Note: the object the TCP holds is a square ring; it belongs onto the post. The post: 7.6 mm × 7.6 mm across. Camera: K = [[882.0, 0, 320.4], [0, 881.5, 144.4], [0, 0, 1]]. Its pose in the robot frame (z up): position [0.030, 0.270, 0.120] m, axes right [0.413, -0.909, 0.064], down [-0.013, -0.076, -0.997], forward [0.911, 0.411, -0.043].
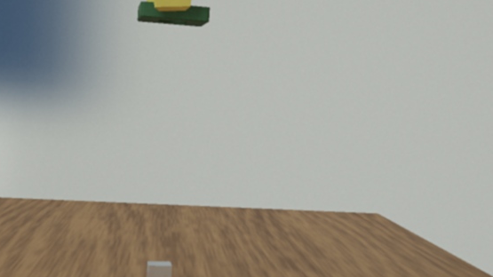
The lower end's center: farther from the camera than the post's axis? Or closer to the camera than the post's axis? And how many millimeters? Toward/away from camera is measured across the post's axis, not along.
0.2 mm farther
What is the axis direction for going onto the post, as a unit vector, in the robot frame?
[0.00, 0.00, -1.00]
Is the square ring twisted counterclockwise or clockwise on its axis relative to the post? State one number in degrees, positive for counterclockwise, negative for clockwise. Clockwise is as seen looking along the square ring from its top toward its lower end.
0
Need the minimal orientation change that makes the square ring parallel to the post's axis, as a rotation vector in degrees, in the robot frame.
[0, 0, 0]
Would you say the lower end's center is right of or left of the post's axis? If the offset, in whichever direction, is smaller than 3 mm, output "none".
none
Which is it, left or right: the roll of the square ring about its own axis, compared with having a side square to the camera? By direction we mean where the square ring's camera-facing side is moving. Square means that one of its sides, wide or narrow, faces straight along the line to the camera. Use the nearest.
right
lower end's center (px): [172, 21]
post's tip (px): [159, 263]
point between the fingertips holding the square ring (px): [169, 13]
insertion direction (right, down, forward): [-0.06, 1.00, 0.04]
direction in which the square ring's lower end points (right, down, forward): [-0.06, 1.00, 0.04]
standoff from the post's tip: 80.8 mm
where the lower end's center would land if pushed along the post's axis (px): [158, 263]
